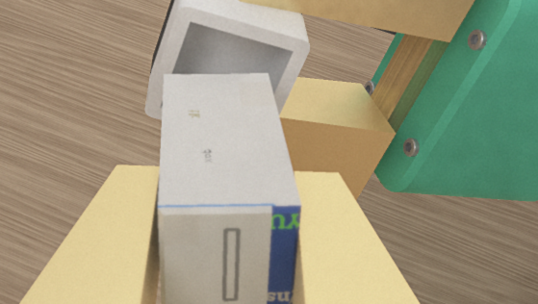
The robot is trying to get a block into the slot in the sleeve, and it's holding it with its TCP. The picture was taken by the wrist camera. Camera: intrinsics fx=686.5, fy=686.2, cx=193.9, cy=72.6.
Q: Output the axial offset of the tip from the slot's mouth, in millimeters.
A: 6.8 mm

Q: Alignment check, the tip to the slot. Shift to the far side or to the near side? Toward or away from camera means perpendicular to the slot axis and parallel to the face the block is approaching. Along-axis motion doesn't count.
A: Near side

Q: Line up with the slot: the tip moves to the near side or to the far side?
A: Near side

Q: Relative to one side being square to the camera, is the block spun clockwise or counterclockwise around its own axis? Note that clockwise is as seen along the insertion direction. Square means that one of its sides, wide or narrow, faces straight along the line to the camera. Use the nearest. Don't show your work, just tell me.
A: Clockwise

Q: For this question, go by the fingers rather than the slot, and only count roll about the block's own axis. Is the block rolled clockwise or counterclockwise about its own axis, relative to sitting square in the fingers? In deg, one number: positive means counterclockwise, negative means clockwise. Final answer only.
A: 0

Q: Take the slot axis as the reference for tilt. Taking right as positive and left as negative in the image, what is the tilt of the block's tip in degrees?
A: -3°

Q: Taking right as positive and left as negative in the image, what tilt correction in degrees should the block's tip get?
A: 3°

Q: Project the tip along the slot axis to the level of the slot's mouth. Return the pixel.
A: [215, 98]

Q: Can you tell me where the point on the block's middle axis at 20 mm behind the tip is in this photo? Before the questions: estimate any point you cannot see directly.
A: [220, 172]

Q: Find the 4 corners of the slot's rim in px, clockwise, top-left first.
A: [190, 21], [293, 51], [256, 133], [159, 107]

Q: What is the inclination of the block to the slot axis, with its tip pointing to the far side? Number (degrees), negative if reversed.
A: 5

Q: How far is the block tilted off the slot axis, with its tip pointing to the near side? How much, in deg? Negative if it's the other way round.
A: -5

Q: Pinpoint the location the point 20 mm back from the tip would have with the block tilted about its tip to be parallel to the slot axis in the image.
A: [215, 180]

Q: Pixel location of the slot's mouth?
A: [224, 80]

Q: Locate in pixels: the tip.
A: [215, 116]

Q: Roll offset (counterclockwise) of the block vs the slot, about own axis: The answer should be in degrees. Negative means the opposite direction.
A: 18

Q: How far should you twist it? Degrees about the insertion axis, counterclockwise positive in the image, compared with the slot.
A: -18
